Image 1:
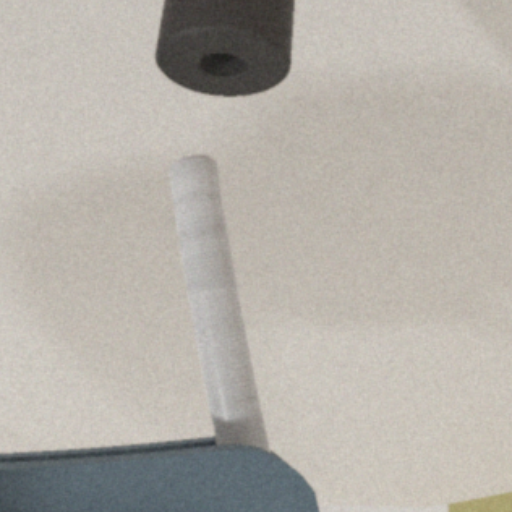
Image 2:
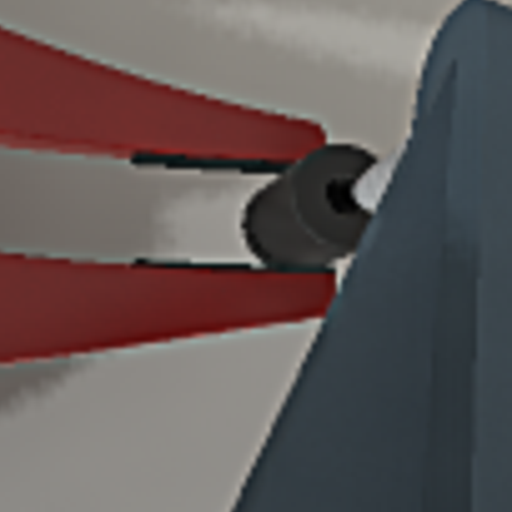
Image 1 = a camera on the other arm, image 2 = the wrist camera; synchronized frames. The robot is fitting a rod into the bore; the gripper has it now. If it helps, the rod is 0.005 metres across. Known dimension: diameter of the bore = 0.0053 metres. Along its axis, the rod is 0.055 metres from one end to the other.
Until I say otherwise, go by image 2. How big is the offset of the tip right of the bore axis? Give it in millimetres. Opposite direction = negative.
-0.1
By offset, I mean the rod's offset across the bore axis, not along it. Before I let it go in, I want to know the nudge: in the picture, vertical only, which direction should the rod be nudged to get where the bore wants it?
Up
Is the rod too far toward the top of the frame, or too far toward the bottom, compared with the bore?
Too far toward the bottom
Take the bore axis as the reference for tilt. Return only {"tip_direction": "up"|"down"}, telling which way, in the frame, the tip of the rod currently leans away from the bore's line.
{"tip_direction": "down"}
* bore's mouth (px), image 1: (222, 66)
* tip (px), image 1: (192, 161)
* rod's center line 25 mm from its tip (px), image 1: (235, 408)
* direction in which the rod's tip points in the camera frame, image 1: [-0.21, -0.96, 0.18]
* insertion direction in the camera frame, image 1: [-0.01, -0.95, 0.31]
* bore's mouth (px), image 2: (346, 195)
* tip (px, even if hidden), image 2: (371, 195)
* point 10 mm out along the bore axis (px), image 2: (370, 181)
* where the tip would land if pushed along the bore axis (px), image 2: (343, 211)
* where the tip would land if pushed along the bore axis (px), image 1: (202, 65)
